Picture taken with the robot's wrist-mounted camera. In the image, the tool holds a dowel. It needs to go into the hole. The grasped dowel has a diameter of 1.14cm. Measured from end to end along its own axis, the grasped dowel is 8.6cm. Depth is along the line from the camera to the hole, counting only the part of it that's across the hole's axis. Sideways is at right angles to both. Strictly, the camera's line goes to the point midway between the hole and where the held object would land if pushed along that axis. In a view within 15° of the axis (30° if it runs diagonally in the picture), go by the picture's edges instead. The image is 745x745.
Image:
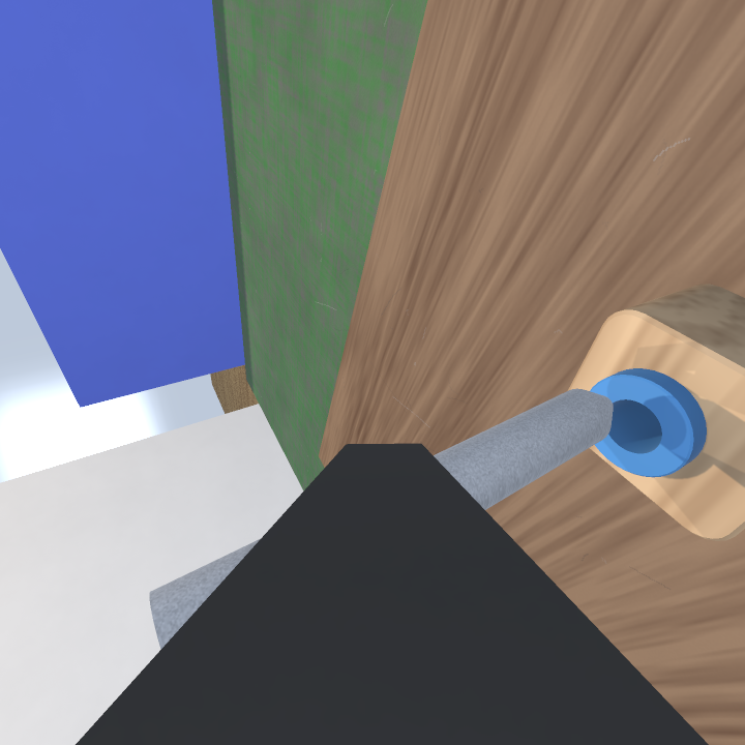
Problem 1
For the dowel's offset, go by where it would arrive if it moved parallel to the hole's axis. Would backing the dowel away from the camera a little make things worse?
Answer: No
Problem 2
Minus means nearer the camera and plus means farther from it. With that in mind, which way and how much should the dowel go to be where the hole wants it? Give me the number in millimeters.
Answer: +4.8 mm
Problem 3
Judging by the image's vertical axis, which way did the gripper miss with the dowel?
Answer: Up
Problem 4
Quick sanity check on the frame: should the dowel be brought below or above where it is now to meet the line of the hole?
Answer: Below
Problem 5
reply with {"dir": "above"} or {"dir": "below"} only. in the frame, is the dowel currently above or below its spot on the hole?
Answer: {"dir": "above"}
